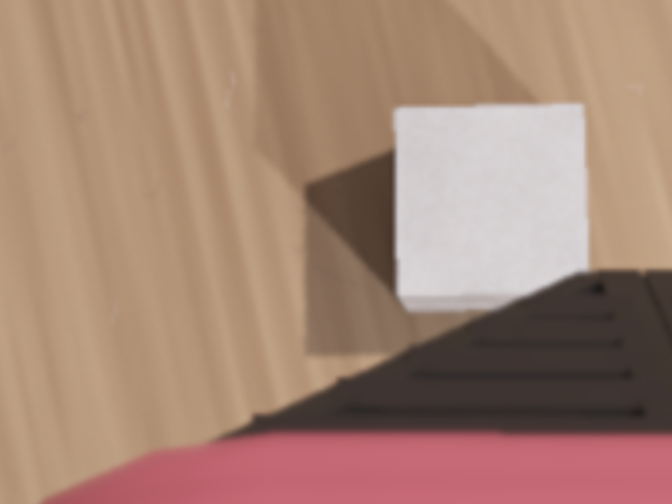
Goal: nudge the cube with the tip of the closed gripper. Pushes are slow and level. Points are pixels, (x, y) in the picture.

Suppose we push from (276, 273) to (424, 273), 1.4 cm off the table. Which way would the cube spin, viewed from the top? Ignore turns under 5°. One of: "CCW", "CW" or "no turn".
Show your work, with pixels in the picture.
In the picture, it goes mostly right.
The center of mass is at (491, 212).
The push's line passes below the center of mass.
Pushing right, below the center of mass, turns it counterclockwise.
Answer: CCW
